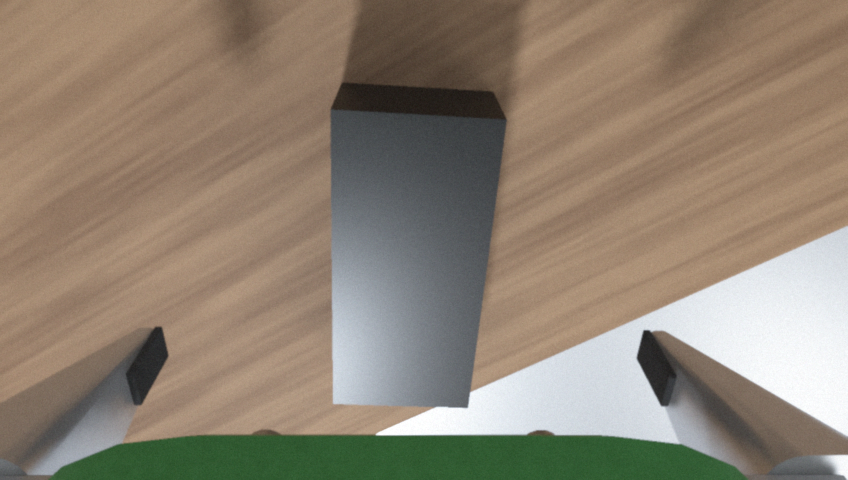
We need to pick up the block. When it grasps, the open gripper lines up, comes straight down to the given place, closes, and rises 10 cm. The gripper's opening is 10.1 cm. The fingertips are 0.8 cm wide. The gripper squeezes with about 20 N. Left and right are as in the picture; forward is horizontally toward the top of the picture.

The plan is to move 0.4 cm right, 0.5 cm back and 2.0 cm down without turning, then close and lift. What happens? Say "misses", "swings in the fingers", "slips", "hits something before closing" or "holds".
misses
